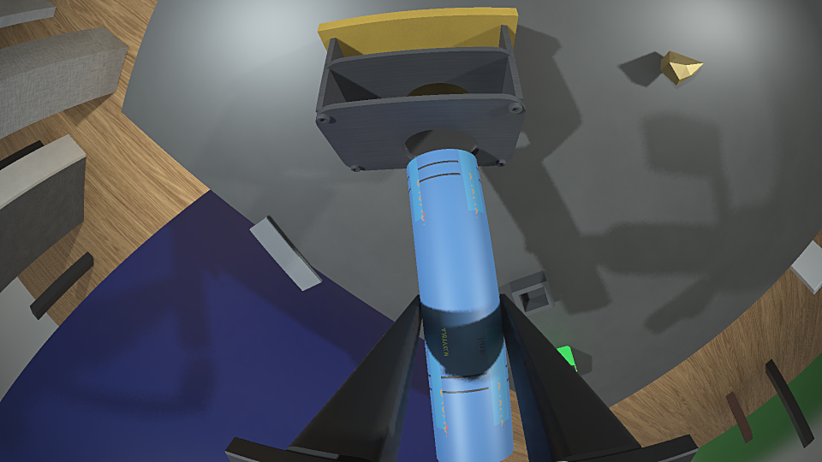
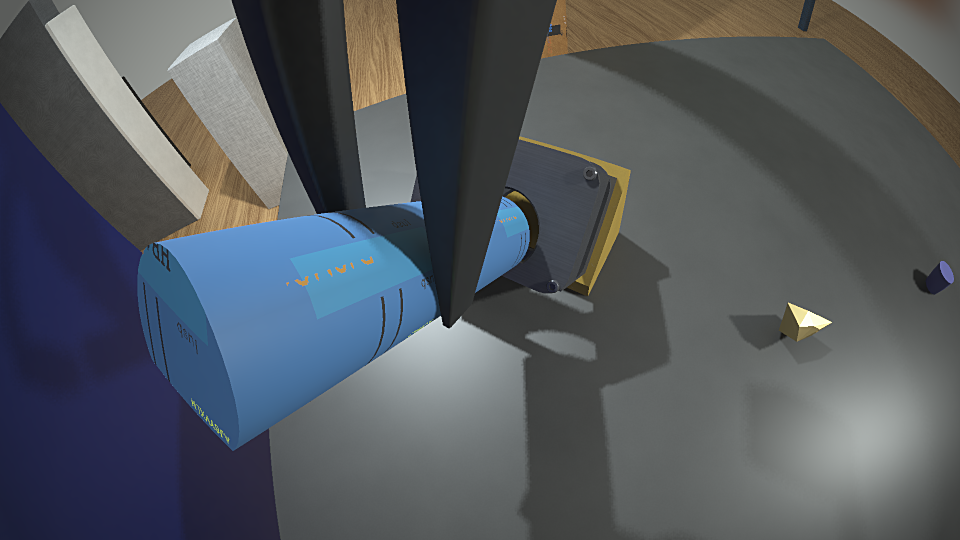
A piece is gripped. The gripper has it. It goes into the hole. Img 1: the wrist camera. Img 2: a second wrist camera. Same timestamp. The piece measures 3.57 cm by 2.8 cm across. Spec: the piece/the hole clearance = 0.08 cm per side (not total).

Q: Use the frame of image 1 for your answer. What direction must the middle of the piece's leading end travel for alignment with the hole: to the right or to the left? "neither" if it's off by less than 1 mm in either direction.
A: neither
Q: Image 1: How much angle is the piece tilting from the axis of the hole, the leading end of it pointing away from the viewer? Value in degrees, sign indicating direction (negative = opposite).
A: 0
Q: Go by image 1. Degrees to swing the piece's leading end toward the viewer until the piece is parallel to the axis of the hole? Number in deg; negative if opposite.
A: 0
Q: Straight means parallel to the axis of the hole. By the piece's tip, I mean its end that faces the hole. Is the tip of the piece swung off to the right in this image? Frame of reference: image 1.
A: No.
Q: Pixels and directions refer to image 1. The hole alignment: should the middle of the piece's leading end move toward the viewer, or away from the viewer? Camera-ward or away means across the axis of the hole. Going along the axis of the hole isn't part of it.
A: toward
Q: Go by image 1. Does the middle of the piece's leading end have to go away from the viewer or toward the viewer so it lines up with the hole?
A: toward
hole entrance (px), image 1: (440, 149)
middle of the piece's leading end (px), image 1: (441, 166)
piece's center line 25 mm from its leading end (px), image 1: (448, 213)
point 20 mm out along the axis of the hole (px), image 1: (441, 185)
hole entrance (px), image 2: (500, 228)
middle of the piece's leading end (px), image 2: (491, 234)
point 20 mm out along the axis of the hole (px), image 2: (480, 231)
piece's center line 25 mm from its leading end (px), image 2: (468, 242)
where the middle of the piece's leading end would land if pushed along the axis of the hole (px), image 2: (499, 232)
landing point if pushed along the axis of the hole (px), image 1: (441, 151)
